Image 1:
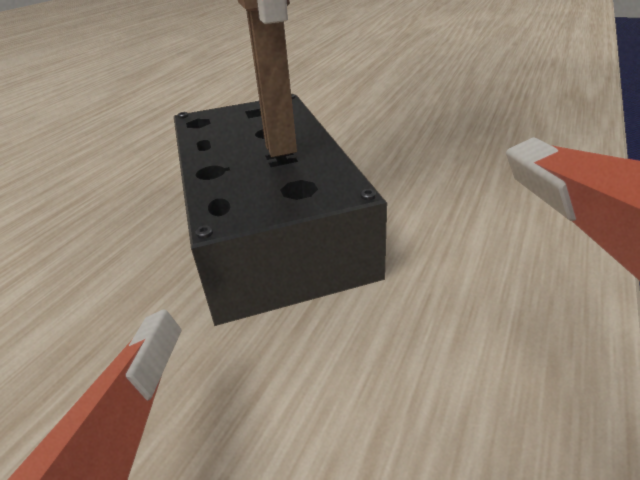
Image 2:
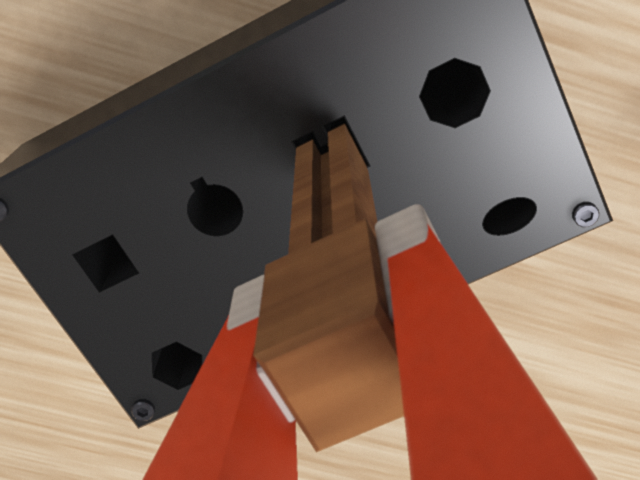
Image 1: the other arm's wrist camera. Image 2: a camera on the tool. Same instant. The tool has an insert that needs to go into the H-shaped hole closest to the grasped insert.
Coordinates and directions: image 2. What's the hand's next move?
It's lined up and straight, so slide it straight in.

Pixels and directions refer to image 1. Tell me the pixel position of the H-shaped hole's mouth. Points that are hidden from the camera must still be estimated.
(281, 158)

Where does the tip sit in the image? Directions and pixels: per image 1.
(281, 150)

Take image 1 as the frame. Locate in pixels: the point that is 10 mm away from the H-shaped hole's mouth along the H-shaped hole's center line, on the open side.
(279, 137)

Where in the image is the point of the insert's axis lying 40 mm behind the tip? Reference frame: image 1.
(269, 57)

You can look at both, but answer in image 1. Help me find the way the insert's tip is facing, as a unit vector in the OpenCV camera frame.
[0.06, 0.80, 0.59]

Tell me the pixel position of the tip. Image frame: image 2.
(332, 158)

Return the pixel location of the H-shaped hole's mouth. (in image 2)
(331, 154)

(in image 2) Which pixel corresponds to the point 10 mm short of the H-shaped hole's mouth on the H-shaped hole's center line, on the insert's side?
(332, 169)

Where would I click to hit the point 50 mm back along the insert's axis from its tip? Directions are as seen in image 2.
(338, 258)

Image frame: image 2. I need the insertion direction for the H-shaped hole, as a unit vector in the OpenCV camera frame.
[0.00, -0.42, 0.91]

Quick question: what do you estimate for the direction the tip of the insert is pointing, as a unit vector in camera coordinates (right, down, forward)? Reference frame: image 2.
[0.00, -0.41, 0.91]

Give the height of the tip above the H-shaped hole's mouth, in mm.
4.1 mm

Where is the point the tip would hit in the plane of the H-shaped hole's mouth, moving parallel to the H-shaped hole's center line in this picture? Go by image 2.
(332, 152)

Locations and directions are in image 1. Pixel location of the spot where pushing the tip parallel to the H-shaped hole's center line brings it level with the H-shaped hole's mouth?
(282, 158)
